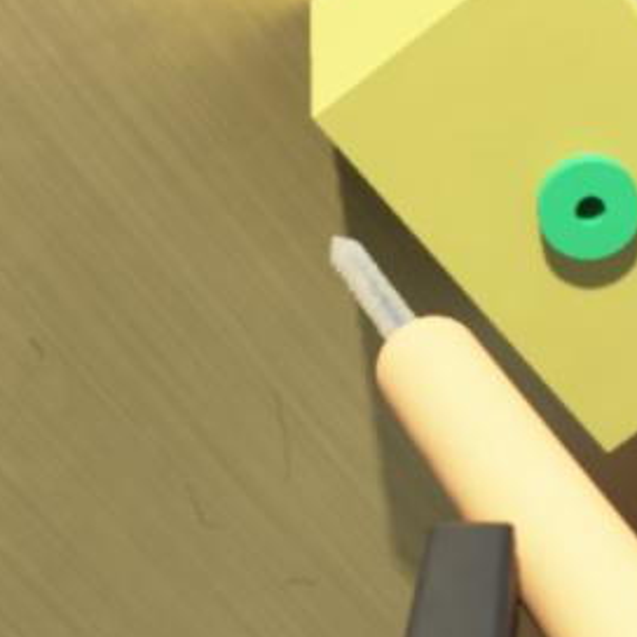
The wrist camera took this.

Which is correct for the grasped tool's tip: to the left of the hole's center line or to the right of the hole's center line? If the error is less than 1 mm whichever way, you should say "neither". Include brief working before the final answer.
Leading end at (334, 238), hole at (590, 210)
Gap along the axis ≈ 25.3 mm
Pushed straight in, it lands at (331, 148)
Its miss has a component of 239.0 px to the left
Scale that way ≈ 9.57 px/mm
Offset = 239.0 / 9.57 = 25.0 mm
Final answer: left
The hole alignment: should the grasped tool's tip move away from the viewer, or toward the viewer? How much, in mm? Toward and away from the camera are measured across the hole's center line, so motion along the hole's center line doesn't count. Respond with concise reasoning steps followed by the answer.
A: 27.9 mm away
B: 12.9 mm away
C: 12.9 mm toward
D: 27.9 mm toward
Leading end at (334, 238), hole at (590, 210)
Gap along the axis ≈ 25.3 mm
Pushed straight in, it lands at (331, 148)
Its miss has a component of 115.9 px toward the viewer
Scale that way ≈ 9.01 px/mm
Offset = 115.9 / 9.01 = 12.9 mm
Final answer: B
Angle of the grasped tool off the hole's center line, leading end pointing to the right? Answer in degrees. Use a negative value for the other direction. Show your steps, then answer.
Leading end at (334, 238)
50 mm back along its center line: (515, 485)
If it were straight, that would be at (345, 516)
The difference has a component of 171.4 px to the right
At about 15.04 px/mm, that's 171.4 / 15.04 = 11.4 mm
Its back end leans asin(11.4 / 50) = 13° that way, so its leading end points to the left
Final answer: -13
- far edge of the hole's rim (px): (593, 225)
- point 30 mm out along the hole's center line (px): (635, 326)
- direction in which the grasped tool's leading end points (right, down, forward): [-0.37, -0.38, 0.85]
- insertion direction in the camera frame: [-0.15, -0.42, 0.90]
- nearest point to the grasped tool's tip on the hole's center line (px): (627, 305)
